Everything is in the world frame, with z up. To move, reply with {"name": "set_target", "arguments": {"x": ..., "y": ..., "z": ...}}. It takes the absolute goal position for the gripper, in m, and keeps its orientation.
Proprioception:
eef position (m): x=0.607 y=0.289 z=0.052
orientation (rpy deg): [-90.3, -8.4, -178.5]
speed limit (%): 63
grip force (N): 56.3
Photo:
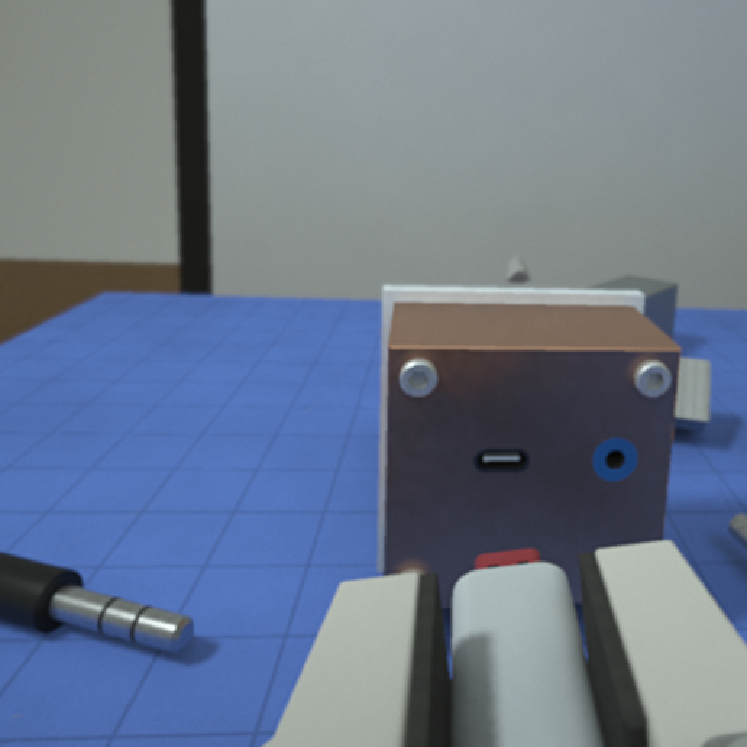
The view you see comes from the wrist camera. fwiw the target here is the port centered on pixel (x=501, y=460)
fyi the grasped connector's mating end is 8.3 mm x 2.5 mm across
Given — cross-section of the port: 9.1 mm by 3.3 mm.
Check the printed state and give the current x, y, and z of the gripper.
x=0.607 y=0.289 z=0.052

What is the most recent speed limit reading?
63%
